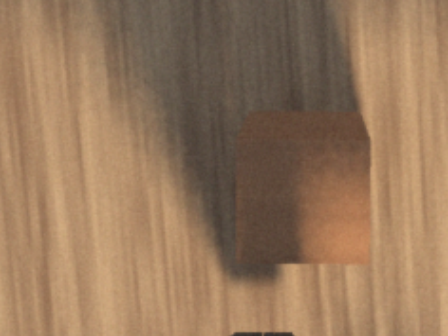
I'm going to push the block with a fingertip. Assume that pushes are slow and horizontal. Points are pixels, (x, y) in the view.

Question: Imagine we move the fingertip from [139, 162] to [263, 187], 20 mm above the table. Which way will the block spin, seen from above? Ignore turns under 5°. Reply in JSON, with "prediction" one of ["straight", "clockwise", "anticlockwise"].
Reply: {"prediction": "straight"}
